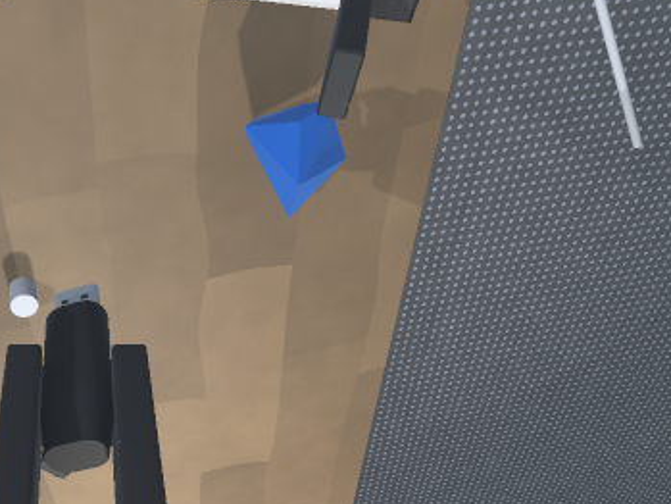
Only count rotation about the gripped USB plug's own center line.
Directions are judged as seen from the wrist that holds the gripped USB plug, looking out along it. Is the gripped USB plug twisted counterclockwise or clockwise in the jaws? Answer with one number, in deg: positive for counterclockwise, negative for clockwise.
20.1
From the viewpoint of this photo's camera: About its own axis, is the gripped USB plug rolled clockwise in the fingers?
No
